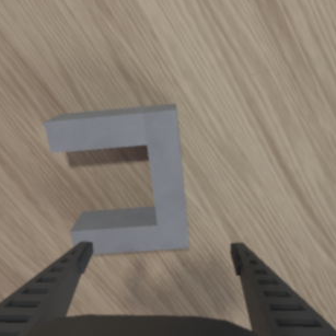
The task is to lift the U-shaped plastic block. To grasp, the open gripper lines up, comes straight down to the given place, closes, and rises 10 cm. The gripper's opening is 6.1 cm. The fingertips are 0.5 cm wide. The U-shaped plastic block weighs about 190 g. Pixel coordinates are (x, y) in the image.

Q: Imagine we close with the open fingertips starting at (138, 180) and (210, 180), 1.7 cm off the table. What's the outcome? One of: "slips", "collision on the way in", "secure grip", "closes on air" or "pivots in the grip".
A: secure grip
